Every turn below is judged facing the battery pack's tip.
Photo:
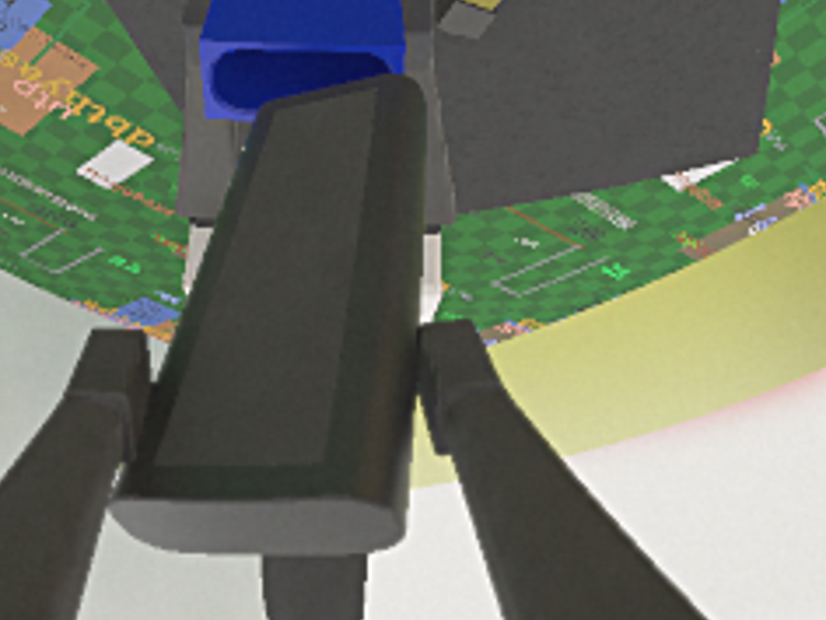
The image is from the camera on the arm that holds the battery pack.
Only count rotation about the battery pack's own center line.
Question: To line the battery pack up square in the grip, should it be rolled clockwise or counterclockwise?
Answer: counterclockwise
